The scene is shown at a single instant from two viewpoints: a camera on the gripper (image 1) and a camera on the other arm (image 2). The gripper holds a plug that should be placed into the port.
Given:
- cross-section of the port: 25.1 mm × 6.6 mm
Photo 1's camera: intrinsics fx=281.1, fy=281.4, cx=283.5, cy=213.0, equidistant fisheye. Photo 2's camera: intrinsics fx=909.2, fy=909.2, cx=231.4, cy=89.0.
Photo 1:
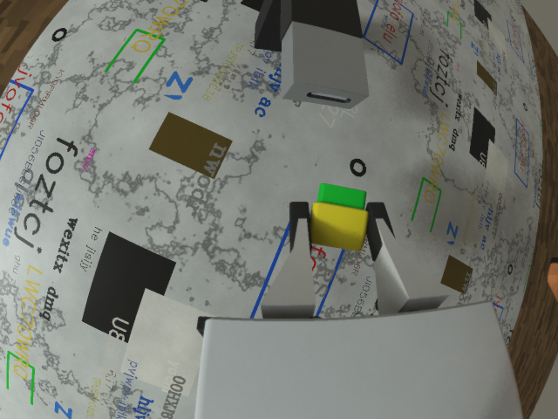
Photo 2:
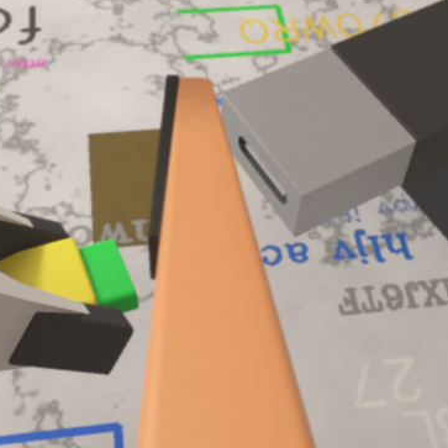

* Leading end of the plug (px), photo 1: (343, 188)
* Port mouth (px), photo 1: (329, 97)
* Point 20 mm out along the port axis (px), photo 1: (331, 133)
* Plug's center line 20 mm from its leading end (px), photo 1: (337, 227)
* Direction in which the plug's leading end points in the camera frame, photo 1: [0.17, -0.98, 0.09]
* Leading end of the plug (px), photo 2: (125, 272)
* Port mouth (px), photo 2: (261, 169)
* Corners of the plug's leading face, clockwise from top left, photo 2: (112, 234), (137, 295), (140, 312), (114, 251)
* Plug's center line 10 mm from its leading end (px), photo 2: (87, 283)
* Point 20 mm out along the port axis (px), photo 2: (199, 198)
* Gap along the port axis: 46.2 mm
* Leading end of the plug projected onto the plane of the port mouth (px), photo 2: (276, 200)
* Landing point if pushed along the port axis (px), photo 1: (339, 103)
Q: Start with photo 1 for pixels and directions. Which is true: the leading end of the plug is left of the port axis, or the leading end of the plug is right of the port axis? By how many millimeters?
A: 5.3 mm right
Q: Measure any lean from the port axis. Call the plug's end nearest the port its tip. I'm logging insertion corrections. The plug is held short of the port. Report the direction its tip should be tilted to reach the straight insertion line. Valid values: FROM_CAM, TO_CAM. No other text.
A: TO_CAM
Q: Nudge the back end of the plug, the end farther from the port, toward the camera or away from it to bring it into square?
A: Away from it
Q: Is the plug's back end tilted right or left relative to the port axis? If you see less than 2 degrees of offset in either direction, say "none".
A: Left
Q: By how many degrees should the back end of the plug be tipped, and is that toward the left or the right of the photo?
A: 9°, toward the right.
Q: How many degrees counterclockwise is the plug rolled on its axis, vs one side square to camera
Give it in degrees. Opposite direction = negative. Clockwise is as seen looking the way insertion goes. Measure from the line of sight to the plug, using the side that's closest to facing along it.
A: -11
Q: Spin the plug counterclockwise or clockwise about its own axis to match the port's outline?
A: Clockwise
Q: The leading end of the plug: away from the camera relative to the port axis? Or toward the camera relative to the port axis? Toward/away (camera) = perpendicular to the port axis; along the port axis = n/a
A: Away
